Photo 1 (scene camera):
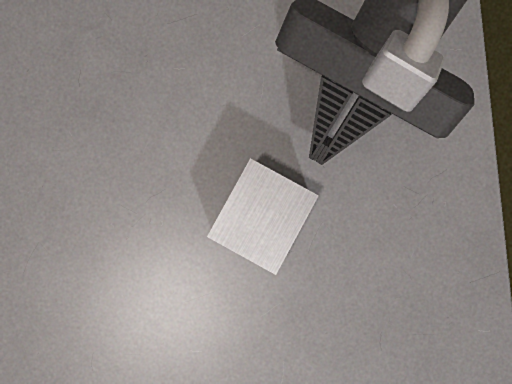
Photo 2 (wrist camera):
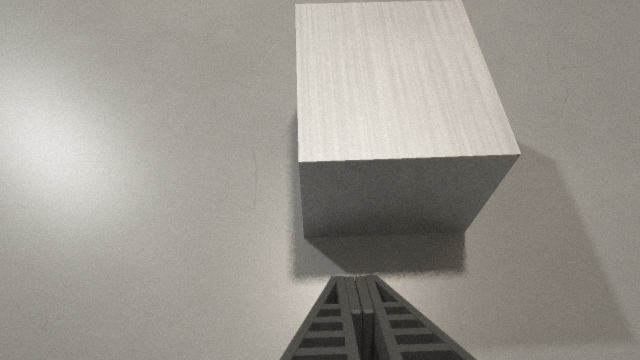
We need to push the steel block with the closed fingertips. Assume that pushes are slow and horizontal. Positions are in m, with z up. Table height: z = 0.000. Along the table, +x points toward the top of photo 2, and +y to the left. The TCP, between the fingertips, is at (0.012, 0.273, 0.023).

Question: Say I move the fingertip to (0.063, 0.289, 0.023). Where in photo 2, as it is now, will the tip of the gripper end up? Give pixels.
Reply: (297, 140)

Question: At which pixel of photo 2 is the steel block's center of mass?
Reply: (381, 120)

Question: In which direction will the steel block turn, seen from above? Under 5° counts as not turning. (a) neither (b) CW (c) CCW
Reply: b
